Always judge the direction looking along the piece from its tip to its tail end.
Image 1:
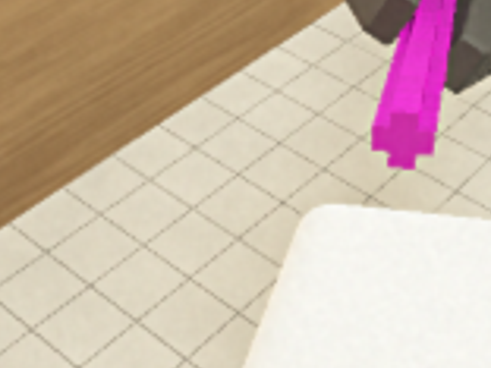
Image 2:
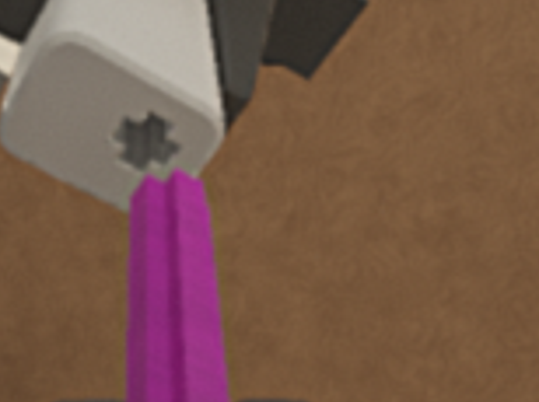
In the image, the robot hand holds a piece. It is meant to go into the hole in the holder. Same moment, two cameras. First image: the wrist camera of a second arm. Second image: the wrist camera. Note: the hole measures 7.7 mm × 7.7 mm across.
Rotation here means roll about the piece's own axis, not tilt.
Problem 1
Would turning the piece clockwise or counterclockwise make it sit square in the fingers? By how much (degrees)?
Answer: Clockwise, 31°
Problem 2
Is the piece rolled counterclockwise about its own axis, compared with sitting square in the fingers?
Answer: Yes
